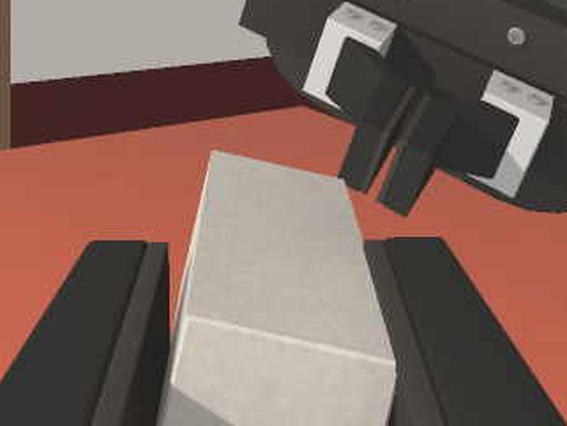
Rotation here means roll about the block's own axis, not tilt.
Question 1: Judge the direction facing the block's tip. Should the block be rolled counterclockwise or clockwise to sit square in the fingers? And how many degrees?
clockwise, 14°

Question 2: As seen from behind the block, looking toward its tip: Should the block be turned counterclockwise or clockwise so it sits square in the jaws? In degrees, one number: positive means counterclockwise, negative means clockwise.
14
